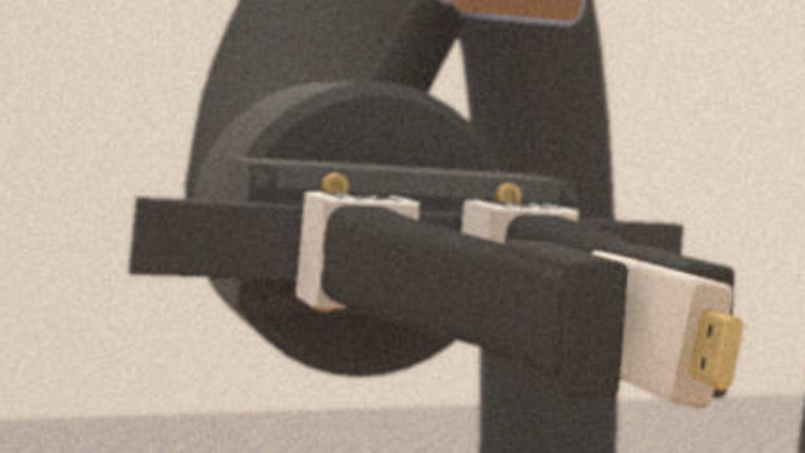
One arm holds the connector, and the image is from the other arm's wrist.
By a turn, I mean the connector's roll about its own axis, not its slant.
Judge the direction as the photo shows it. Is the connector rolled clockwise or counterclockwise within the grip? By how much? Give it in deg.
Clockwise, 9 degrees

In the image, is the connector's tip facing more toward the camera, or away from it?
Toward
